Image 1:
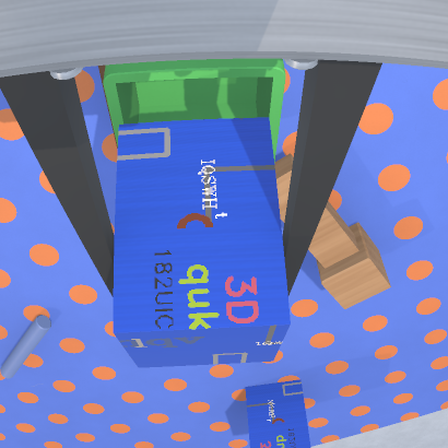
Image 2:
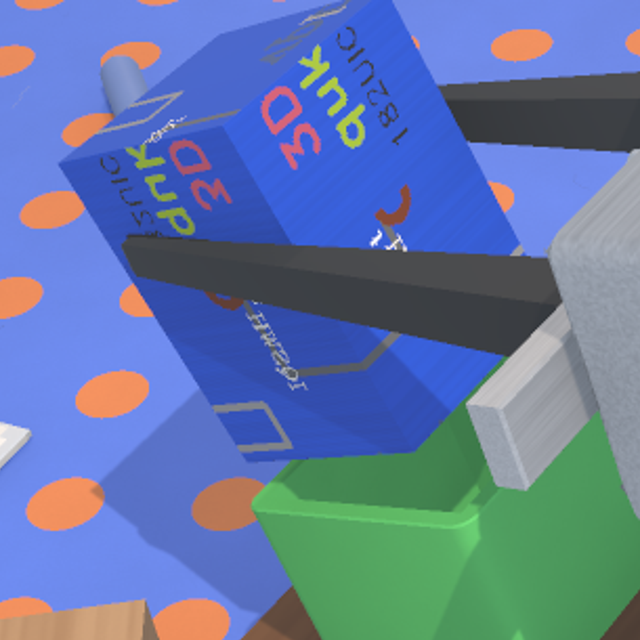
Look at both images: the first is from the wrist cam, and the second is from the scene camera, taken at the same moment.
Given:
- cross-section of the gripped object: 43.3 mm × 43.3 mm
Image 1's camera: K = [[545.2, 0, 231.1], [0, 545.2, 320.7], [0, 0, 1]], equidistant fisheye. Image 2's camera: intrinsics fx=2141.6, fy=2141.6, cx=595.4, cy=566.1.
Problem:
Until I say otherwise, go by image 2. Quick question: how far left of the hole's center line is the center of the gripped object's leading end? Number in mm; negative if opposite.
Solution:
2.8
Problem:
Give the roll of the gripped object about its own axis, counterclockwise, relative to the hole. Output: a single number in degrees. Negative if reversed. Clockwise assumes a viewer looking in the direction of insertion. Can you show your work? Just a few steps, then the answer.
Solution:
Across its leading end, its midline runs from [327, 458] to [466, 315]
Matched to the hole, that would run from [327, 458] to [466, 315]
So it's rolled about 0°
Answer: 0
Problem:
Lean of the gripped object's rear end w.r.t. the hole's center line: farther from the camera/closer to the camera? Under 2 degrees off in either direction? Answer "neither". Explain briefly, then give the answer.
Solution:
Leading end at [399, 384]
50 mm back along its center line: [257, 139]
If it were straight, that would be at [280, 135]
The difference has a component of 7.5 px farther from the camera
At about 1.97 px/mm, that's 7.5 / 1.97 = 3.8 mm
Its rear end leans asin(3.8 / 50) = 4° that way, so its leading end points closer to the camera
Answer: farther
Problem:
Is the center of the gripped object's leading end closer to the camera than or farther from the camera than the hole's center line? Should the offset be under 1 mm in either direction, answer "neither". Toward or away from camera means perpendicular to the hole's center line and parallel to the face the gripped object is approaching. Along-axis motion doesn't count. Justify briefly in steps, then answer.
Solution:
Image 2: leading end at [399, 384], hole at [436, 425]
Image 1: leading end at [196, 160], hole at [196, 130]
Let g be the gap along the axis, d the offset away from image 2's camera, and s the offset to the right in image 2
s ≈ -2.8 mm
In image 2 it looks 9.4 mm out along the axis: 0.89 g + 0.45 d = 9.4
In image 1 it looks -0.3 mm across the axis (right is positive): -0.63 d - 0.77 s = -0.3
Solving: g = 8.6 mm, d = 3.9 mm
Answer: farther
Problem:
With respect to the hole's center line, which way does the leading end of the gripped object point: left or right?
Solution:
right
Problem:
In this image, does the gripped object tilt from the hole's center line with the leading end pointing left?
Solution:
no
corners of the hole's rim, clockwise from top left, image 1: [115, 83], [273, 77], [263, 171], [135, 176]
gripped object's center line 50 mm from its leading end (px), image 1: [202, 308]
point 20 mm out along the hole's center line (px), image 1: [197, 179]
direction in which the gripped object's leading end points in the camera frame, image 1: [-0.06, -0.96, 0.28]
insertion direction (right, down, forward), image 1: [-0.05, -0.92, 0.38]
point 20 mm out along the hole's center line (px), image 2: [392, 332]
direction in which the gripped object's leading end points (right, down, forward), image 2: [0.43, 0.77, 0.47]
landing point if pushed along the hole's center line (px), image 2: [417, 423]
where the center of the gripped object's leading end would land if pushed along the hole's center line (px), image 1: [196, 140]
